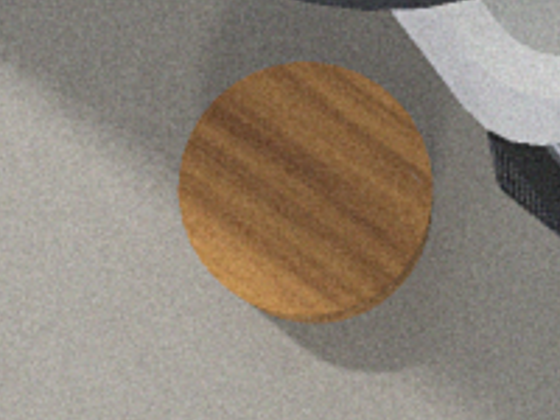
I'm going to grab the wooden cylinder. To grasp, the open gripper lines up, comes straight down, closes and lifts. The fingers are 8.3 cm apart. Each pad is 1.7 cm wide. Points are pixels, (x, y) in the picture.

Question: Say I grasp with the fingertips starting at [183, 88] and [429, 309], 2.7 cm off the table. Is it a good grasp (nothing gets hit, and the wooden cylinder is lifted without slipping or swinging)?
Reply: Yes
